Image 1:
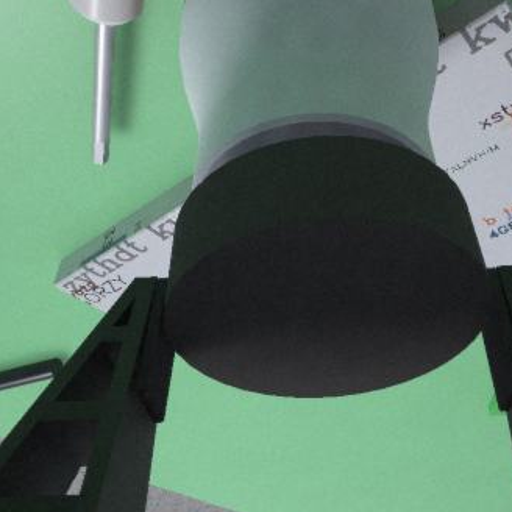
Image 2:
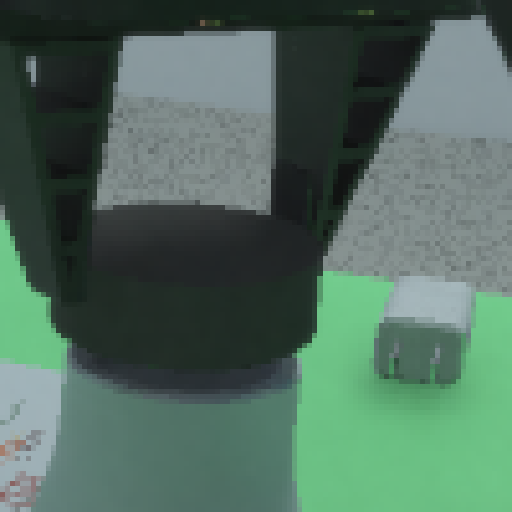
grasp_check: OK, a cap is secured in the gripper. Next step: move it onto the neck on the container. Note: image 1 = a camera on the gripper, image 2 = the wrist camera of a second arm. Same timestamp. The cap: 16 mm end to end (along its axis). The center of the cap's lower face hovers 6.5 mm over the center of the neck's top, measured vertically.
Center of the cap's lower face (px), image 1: [323, 245]
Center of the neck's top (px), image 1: [317, 215]
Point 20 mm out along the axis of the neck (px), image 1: [322, 312]
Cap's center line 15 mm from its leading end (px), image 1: [330, 322]
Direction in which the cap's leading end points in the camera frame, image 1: [-0.07, -0.74, 0.67]
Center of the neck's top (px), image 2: [184, 354]
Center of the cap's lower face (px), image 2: [183, 321]
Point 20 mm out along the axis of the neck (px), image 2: [193, 252]
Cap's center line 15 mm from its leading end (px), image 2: [188, 244]
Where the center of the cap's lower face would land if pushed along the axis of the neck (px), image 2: [179, 354]
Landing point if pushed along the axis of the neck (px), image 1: [321, 216]
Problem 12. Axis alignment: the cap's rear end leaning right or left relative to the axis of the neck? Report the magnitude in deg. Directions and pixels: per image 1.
Right, 1°
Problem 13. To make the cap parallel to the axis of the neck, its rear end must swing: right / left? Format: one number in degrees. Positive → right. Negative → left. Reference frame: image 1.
-1
